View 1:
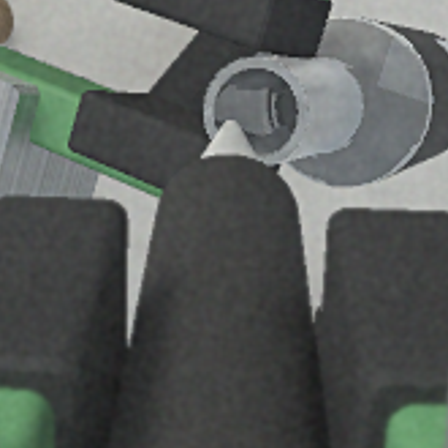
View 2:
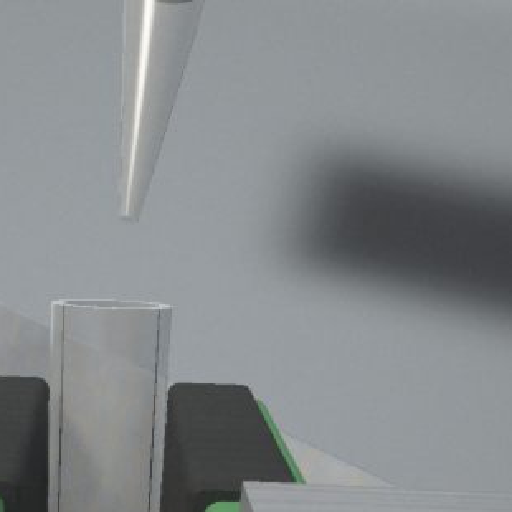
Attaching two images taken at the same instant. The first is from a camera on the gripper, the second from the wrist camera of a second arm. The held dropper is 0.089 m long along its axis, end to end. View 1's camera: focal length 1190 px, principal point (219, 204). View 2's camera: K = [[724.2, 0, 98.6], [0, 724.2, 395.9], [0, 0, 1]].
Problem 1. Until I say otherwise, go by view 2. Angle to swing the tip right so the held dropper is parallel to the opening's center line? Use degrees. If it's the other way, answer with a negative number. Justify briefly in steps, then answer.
Tip at (128, 219)
20 mm back along its center line: (154, 56)
If it were straight, that would be at (137, 24)
The difference has a component of 20.6 px right
At about 9.1 px/mm, that's 20.6 / 9.1 = 2.3 mm
Its rear end leans asin(2.3 / 20) = 7° that way, so its tip points left
So: 7
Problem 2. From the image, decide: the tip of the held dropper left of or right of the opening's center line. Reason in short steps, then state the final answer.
Tip at (128, 219), opening at (111, 303)
Gap along the axis ≈ 9.3 mm
Pushed straight in, it lands at (125, 304)
Its miss has a component of 13.5 px right
Scale that way ≈ 8.87 px/mm
Offset = 13.5 / 8.87 = 1.5 mm
So: Right
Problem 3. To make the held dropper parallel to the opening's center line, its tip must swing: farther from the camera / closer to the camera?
Farther
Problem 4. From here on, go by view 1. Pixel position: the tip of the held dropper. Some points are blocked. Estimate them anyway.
(230, 128)
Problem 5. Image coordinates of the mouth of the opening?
(255, 112)
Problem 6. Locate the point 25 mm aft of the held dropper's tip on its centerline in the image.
(228, 197)
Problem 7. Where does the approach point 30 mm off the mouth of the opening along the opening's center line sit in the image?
(167, 122)
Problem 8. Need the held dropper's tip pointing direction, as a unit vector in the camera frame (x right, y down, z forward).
[0.02, -0.33, 0.95]
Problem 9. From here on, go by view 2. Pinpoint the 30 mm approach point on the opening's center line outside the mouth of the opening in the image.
(122, 15)
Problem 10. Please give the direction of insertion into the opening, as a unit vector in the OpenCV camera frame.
[-0.04, 0.98, 0.19]
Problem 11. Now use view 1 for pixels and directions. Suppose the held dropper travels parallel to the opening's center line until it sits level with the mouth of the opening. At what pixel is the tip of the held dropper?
(254, 125)
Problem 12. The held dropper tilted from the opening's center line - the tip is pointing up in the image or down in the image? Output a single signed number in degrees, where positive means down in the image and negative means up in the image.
-15
